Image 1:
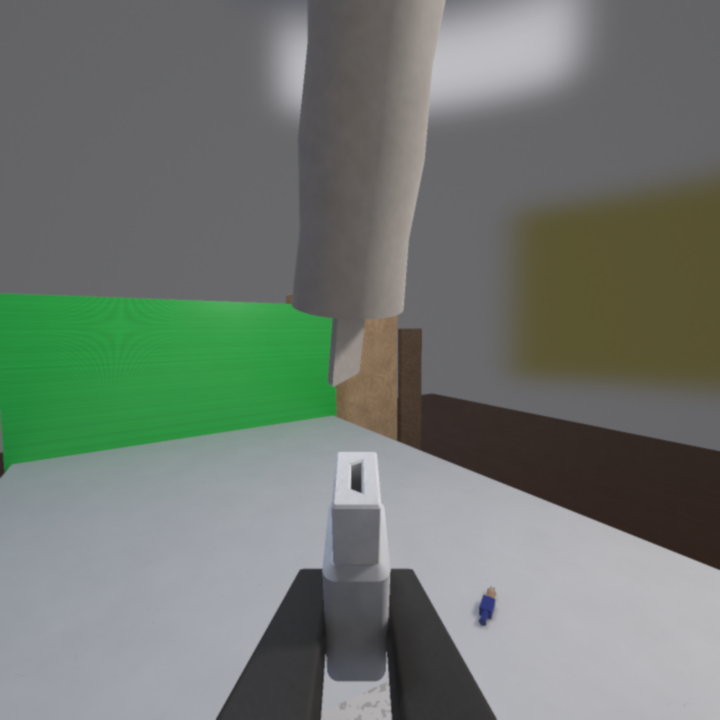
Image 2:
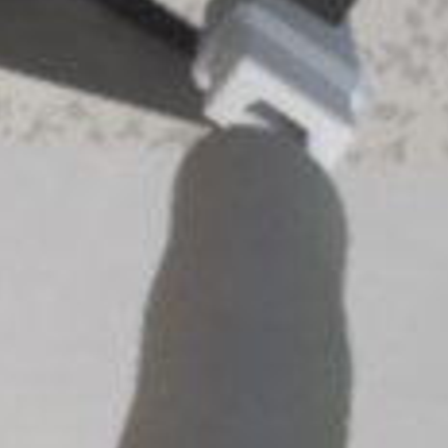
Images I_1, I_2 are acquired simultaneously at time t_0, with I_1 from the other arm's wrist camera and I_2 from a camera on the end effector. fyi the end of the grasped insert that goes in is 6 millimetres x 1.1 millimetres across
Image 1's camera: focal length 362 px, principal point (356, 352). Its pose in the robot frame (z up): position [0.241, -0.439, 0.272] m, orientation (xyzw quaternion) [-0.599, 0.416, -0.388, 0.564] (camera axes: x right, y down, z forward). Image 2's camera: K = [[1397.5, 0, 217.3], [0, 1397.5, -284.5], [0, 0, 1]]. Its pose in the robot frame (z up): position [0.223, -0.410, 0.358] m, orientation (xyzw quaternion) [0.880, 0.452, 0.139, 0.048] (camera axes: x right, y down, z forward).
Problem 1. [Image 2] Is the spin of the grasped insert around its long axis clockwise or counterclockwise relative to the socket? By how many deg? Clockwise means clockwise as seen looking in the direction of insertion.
31° clockwise

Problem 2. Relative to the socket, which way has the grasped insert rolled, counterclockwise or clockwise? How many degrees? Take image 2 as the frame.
31° clockwise

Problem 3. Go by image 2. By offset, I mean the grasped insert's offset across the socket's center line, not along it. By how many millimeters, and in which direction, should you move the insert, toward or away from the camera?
3 mm away from the camera

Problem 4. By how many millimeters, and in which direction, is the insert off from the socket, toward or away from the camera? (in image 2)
3 mm toward the camera

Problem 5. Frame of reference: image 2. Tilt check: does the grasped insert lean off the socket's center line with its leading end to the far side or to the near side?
near side

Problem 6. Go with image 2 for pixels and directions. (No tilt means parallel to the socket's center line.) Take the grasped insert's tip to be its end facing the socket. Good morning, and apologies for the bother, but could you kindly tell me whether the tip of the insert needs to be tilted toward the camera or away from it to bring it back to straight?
Away

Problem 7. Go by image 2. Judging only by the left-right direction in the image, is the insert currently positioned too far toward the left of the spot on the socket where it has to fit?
Yes

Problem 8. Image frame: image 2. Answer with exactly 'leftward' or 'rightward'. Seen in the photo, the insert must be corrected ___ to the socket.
rightward

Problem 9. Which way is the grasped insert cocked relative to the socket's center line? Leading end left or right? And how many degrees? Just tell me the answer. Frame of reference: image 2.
2° right

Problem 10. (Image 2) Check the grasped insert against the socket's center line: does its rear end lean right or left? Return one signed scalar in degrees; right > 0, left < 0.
-2
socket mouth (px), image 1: (356, 475)
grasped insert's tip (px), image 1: (342, 378)
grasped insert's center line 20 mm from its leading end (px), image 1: (359, 200)
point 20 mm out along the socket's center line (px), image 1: (356, 342)
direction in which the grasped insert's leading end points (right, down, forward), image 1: [-0.10, 0.94, 0.32]
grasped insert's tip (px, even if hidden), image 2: (265, 160)
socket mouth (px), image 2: (280, 121)
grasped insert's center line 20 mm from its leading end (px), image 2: (251, 311)
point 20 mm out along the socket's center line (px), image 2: (282, 218)
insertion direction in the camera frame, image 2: [0.04, -0.06, 1.00]
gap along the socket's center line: 16 mm
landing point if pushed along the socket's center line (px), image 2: (266, 89)
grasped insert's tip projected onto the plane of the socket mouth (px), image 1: (344, 488)
